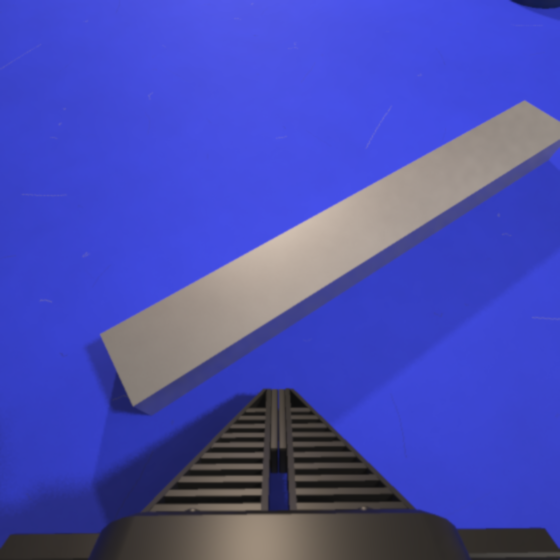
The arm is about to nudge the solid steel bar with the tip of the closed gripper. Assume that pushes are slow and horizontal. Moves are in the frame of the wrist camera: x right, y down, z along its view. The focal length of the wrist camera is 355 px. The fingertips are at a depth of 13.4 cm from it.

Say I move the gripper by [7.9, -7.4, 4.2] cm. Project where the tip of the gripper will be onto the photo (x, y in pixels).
[437, 221]

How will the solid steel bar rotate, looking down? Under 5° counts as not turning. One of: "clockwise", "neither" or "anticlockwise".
neither

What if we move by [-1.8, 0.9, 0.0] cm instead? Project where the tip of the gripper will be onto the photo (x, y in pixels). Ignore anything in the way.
[230, 422]
